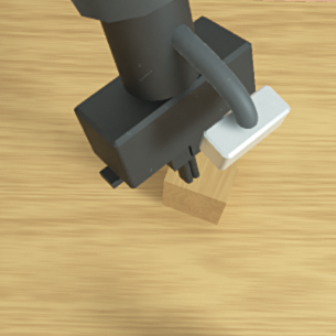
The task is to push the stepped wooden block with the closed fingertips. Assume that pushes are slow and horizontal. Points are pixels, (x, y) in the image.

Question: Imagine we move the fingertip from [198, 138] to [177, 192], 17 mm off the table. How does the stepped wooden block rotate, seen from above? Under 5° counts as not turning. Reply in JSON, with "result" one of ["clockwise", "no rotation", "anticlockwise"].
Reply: {"result": "anticlockwise"}
